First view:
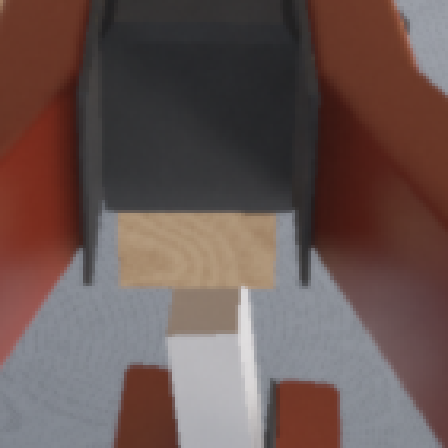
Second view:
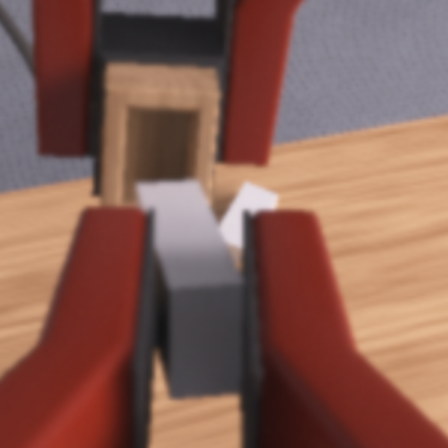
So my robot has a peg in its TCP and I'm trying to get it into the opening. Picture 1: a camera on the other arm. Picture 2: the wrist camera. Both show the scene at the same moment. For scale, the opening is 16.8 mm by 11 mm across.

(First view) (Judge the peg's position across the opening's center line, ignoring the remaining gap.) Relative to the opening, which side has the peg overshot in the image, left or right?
Right

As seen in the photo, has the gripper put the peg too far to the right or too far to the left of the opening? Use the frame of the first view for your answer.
It has put it too far to the right.

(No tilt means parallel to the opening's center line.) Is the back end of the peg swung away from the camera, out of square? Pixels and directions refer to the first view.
No

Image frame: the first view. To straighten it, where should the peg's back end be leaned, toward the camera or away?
It should be leaned away from the camera.

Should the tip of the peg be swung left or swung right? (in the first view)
It should be swung right.

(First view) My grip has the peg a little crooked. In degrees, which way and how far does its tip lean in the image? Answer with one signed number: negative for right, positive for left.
6.2°

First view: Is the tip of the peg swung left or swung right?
It's swung left.

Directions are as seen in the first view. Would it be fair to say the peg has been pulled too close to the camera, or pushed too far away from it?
pushed

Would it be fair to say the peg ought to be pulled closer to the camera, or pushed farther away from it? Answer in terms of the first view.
pulled

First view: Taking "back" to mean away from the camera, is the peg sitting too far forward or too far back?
too far back
